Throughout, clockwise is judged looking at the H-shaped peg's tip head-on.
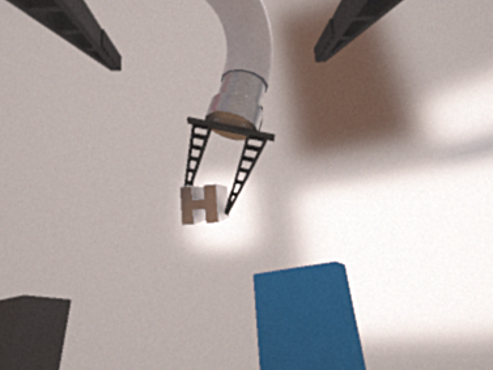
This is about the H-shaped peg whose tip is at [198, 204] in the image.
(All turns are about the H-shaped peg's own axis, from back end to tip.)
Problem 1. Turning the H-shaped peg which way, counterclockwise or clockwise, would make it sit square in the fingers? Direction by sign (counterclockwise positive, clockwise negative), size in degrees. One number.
-18
